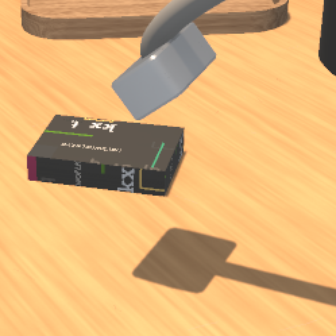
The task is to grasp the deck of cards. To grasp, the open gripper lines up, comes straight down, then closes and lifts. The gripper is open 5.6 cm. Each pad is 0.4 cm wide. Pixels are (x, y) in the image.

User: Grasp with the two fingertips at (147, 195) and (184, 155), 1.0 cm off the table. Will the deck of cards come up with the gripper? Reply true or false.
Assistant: false
